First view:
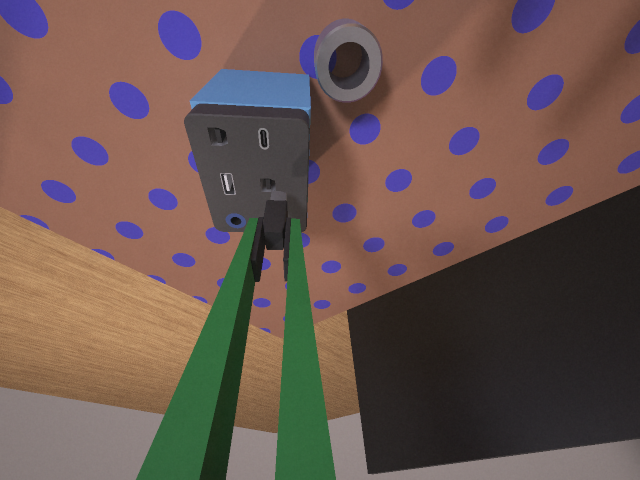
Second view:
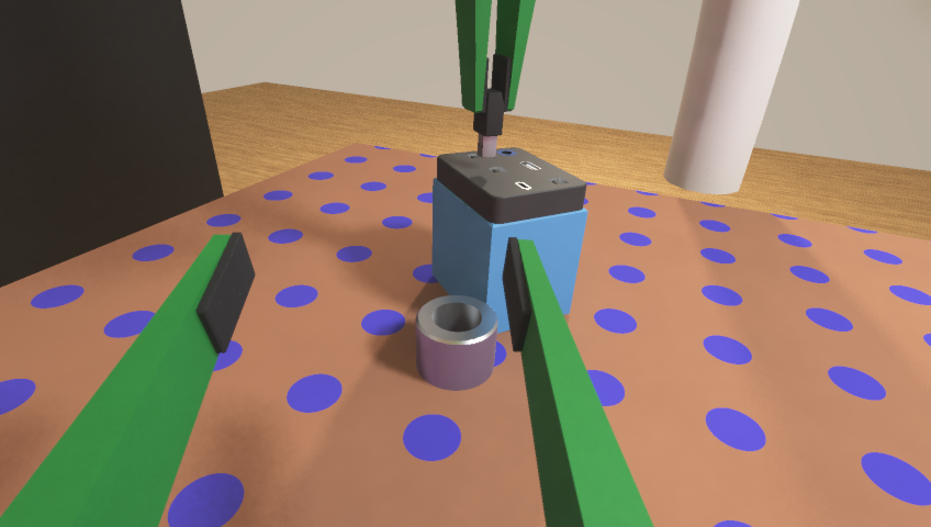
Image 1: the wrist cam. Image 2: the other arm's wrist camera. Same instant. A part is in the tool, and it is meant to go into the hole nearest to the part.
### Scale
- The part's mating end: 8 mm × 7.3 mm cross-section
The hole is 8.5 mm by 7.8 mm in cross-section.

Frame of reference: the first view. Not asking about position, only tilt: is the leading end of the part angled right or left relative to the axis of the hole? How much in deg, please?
0.0°
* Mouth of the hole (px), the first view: (268, 185)
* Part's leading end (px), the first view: (279, 197)
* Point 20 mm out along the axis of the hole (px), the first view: (263, 208)
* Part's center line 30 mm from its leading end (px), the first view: (274, 237)
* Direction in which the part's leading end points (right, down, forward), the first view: [-0.06, -0.69, 0.73]
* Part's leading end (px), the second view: (485, 155)
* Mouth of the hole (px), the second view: (497, 169)
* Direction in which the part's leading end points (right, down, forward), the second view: [-0.04, 0.87, 0.49]
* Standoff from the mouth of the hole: 7.4 mm
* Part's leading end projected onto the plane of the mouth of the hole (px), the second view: (484, 169)
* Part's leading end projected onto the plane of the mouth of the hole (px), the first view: (280, 189)
